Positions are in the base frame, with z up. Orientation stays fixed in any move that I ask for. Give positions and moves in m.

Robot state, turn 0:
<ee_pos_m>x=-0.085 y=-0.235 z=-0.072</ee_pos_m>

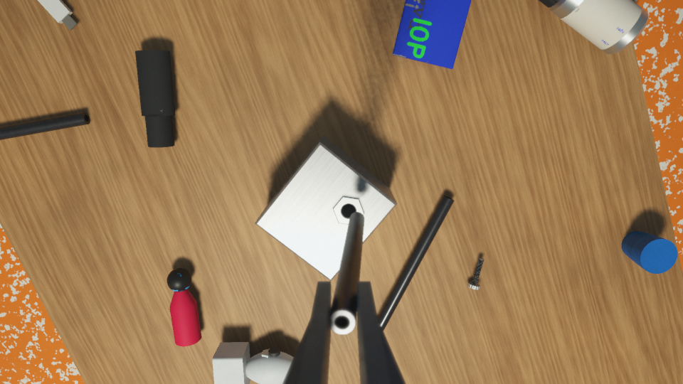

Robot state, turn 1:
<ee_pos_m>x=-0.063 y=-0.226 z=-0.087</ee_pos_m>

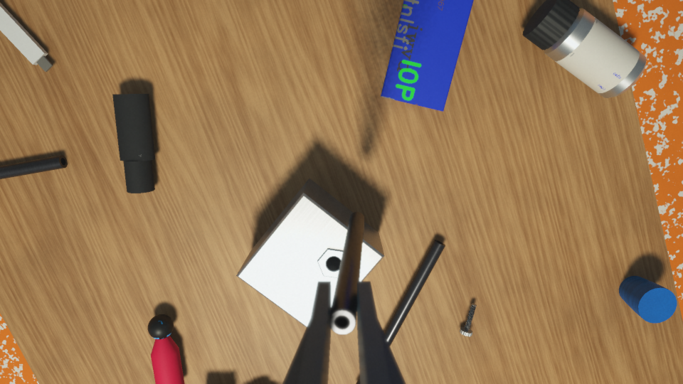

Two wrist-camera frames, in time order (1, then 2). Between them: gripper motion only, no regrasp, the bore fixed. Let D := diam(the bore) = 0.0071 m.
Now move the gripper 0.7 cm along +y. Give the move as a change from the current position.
x=0.000 y=0.007 z=0.000

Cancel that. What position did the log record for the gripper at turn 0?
x=-0.085 y=-0.235 z=-0.072
